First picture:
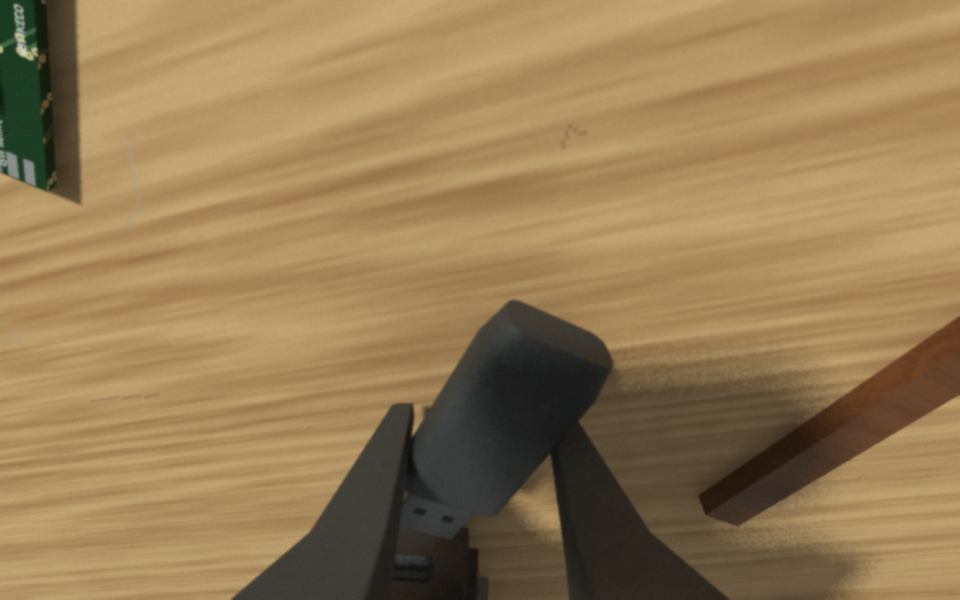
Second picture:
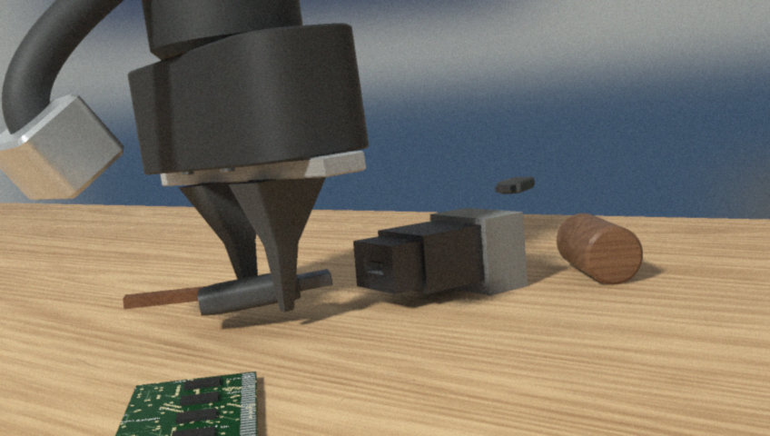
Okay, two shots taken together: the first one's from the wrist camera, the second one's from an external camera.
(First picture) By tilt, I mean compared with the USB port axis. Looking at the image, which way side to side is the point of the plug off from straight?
Left

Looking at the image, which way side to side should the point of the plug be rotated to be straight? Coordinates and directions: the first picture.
Right

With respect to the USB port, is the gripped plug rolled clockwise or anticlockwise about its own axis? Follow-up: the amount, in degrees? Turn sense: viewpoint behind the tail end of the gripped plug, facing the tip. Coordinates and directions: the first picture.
Anticlockwise, 2.9°

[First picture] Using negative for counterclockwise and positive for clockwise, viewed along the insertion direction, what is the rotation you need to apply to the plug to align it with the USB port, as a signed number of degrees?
+2.9°
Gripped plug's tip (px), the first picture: (422, 520)
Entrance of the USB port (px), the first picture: (403, 567)
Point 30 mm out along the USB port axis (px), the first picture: (384, 481)
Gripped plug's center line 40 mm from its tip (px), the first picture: (533, 370)
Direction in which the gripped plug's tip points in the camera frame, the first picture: [-0.46, 0.76, 0.46]
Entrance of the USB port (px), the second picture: (373, 266)
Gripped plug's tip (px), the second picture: (330, 276)
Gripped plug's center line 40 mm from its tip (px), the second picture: (220, 298)
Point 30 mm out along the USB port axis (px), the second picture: (303, 281)
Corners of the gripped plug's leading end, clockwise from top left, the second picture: (328, 268), (330, 272), (333, 285), (330, 280)
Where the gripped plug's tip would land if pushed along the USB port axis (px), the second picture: (366, 269)
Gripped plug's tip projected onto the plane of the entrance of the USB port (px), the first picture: (428, 562)

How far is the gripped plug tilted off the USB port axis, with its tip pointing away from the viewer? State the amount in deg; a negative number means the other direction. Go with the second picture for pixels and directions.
-27.5

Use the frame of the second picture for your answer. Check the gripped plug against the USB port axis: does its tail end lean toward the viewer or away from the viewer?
Away
